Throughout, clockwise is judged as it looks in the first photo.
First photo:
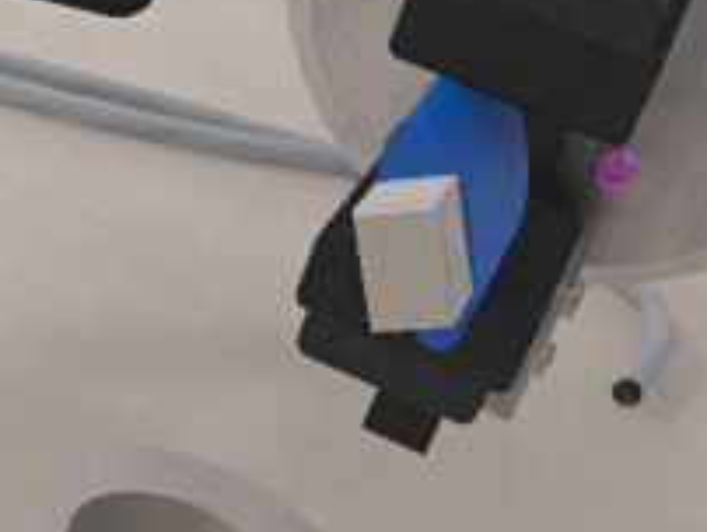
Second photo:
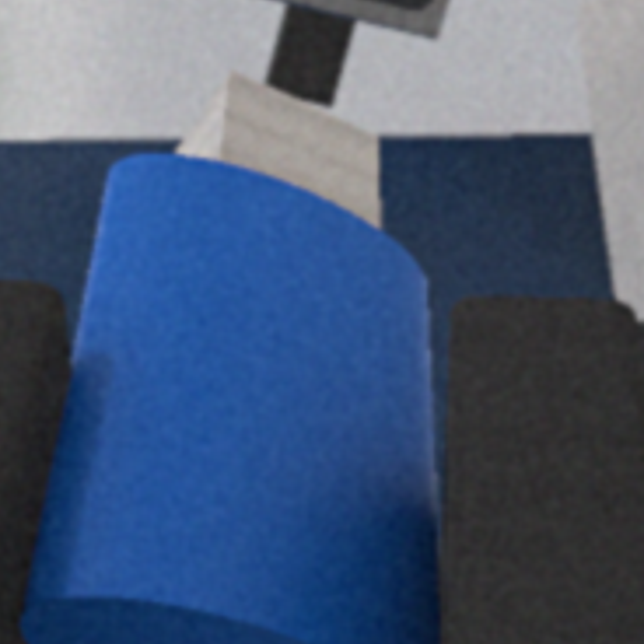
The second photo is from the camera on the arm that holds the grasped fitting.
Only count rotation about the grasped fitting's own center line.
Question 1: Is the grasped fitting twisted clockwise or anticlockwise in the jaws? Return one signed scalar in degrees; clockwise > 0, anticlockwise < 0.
-29
